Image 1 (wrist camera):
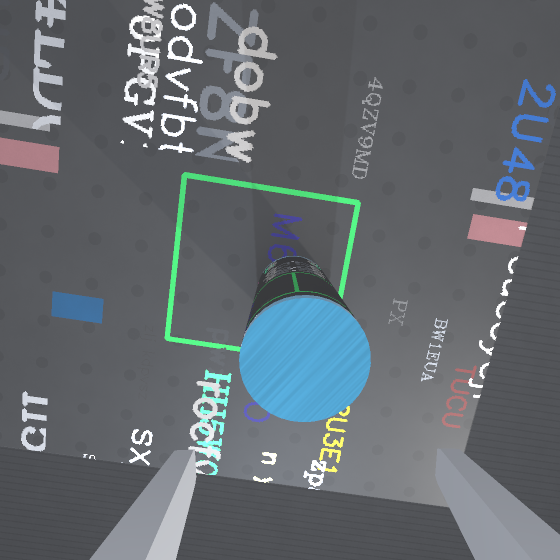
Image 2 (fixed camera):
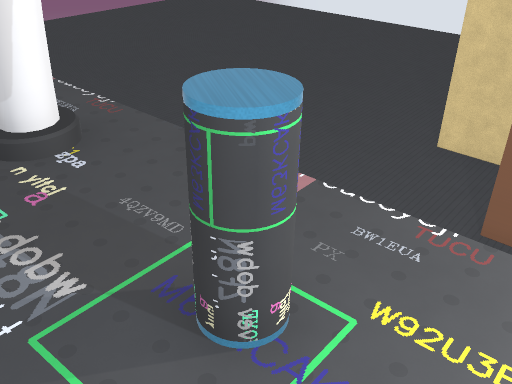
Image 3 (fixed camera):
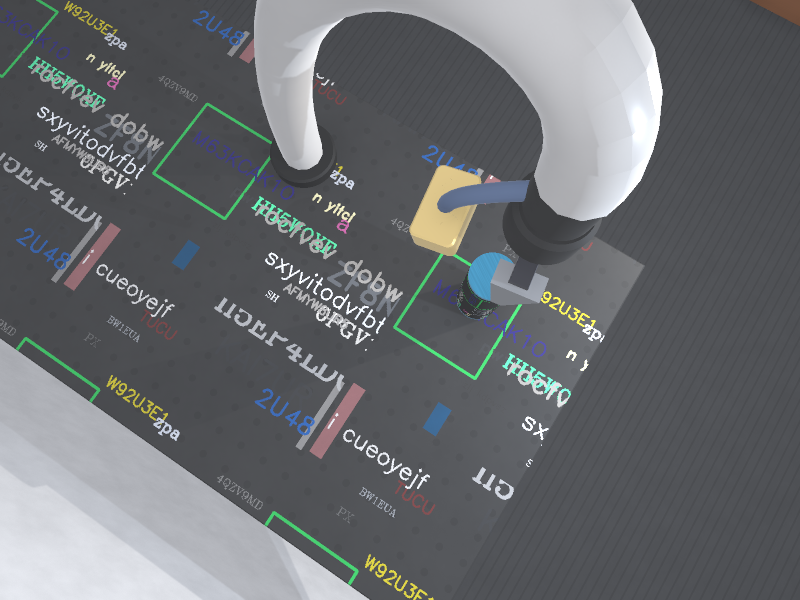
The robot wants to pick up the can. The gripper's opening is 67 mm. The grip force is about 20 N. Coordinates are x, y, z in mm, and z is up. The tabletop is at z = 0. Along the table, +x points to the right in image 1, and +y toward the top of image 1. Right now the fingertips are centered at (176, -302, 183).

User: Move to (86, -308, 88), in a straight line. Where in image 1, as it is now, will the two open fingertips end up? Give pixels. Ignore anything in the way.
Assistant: (64, 354) and (191, 353)

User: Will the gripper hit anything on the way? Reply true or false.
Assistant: true

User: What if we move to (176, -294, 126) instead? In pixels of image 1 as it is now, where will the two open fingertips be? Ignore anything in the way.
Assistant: (224, 357) and (382, 356)

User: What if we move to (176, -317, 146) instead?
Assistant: (218, 432) and (393, 431)
